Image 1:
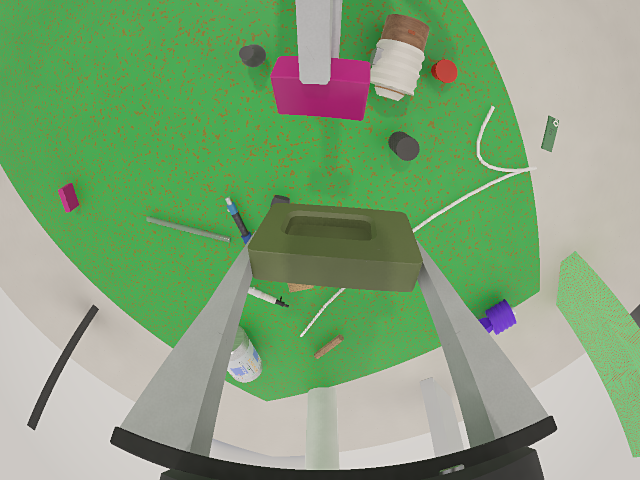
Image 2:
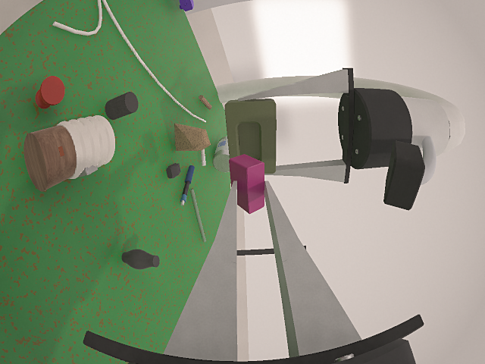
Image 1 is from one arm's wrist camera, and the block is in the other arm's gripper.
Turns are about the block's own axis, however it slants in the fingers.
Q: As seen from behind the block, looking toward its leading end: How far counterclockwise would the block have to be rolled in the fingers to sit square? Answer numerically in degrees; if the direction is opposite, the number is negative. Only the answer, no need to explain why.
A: -5
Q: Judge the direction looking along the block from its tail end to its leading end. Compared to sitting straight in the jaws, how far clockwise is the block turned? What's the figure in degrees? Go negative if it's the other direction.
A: -5
